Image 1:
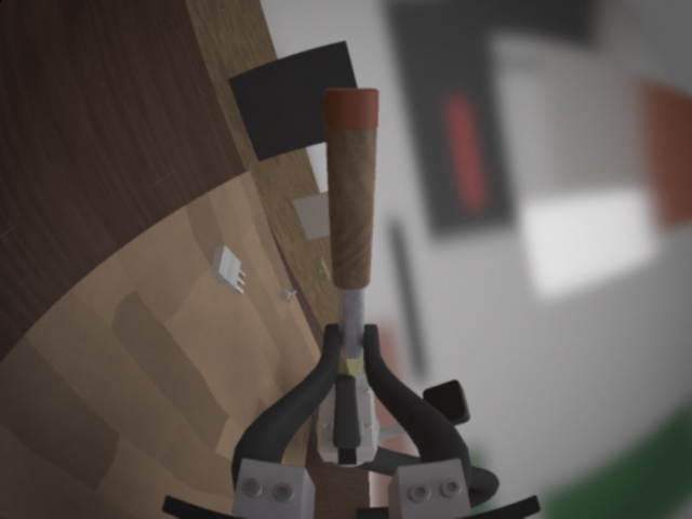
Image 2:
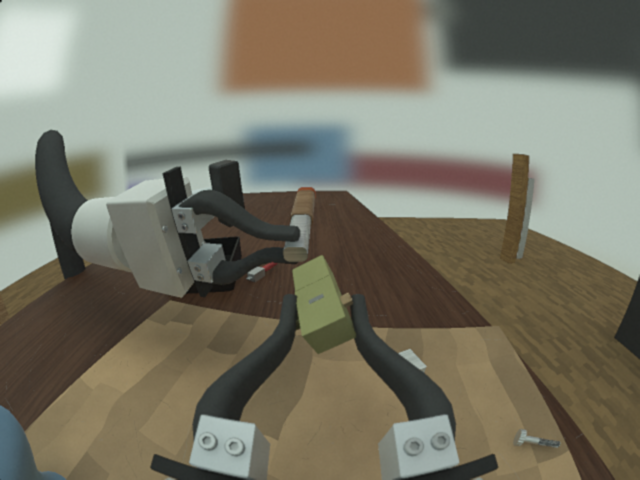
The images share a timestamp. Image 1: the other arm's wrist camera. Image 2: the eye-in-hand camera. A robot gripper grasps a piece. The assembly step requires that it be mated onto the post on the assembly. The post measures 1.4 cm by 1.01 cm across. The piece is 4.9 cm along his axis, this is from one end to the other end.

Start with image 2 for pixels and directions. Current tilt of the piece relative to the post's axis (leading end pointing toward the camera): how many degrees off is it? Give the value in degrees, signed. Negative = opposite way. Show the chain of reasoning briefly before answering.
Leading end at (312, 272)
30 mm back along its center line: (322, 306)
If it were straight, that would be at (310, 311)
The difference has a component of 4.7 px toward the camera
At about 1.47 px/mm, that's 4.7 / 1.47 = 3.2 mm
Its tail end leans asin(3.2 / 30) = 6° that way, so its leading end points away from the camera
Final answer: -6
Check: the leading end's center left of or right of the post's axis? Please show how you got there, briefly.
Leading end at (312, 272), post at (295, 254)
Gap along the axis ≈ 9.8 mm
Pushed straight on, it lands at (313, 262)
Its miss has a component of 18.9 px right
Scale that way ≈ 1.69 px/mm
Offset = 18.9 / 1.69 = 11.2 mm
Final answer: right
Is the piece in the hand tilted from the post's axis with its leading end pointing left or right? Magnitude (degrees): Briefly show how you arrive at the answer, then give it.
Leading end at (312, 272)
30 mm back along its center line: (322, 306)
If it were straight, that would be at (310, 311)
The difference has a component of 10.9 px right
At about 2.14 px/mm, that's 10.9 / 2.14 = 5.1 mm
Its tail end leans asin(5.1 / 30) = 10° that way, so its leading end points left
Final answer: 10° left
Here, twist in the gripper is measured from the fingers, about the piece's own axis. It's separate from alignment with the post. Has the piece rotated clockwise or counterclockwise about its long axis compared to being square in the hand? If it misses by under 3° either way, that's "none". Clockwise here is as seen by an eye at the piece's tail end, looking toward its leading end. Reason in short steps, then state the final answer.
Across its leading end, its midline runs from (298, 279) to (328, 264)
Square in the fingers, that would run from (296, 273) to (329, 270)
So it's rolled about 25° counterclockwise
Final answer: counterclockwise
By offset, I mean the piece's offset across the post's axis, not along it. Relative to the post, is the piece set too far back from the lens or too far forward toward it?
Too far back from the lens, 4.0 mm.
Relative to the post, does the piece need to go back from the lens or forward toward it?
Forward toward the lens, 4.0 mm.
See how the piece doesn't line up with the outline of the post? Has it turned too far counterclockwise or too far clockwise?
counterclockwise
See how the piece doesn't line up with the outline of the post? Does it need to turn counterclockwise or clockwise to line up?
clockwise
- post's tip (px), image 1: (351, 346)
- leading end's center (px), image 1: (340, 340)
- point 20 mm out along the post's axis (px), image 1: (351, 367)
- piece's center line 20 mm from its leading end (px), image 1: (344, 354)
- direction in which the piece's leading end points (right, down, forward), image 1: [-0.08, -0.67, -0.74]
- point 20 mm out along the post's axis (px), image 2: (291, 275)
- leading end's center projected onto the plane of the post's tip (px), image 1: (339, 329)
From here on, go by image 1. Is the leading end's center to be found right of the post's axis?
no
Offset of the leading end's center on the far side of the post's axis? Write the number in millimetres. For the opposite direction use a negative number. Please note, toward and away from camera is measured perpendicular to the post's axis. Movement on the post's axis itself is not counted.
10.6
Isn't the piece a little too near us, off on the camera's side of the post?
No
